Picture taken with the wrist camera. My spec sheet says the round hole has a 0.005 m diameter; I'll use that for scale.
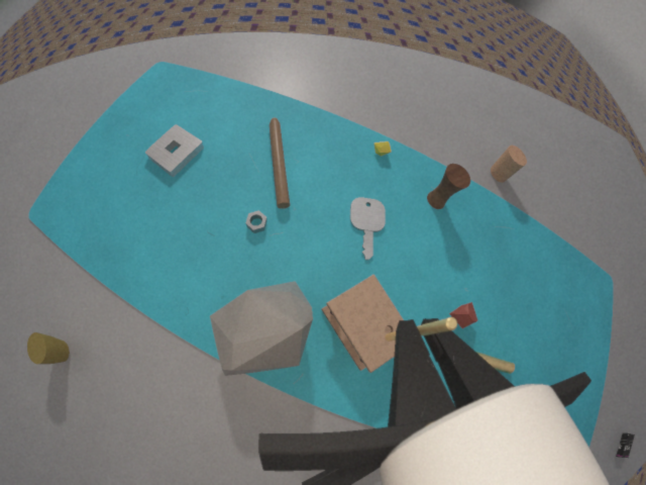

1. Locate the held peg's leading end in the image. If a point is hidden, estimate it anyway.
(388, 337)
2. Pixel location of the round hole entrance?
(389, 329)
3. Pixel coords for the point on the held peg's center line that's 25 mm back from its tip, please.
(407, 333)
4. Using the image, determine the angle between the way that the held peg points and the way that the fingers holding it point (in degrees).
49
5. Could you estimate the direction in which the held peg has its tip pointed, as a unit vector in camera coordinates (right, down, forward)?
[-0.12, 0.36, 0.93]
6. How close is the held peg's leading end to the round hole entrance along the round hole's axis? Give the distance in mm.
14.3 mm
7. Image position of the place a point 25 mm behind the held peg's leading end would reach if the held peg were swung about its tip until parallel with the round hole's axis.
(407, 333)
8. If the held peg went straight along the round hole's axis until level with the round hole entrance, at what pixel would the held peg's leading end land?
(380, 338)
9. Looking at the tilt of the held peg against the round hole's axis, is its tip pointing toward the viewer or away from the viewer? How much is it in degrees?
0°
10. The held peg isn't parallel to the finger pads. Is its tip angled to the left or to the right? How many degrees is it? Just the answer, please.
0°
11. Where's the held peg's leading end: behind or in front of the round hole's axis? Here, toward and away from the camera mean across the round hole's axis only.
In front
